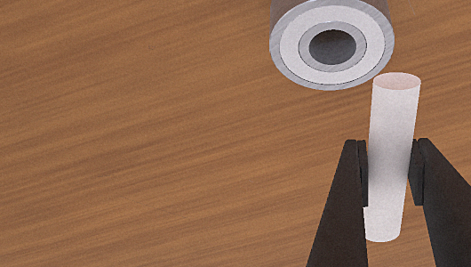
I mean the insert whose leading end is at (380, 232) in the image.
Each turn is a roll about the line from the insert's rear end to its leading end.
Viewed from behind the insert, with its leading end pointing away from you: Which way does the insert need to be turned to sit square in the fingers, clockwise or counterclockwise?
Clockwise
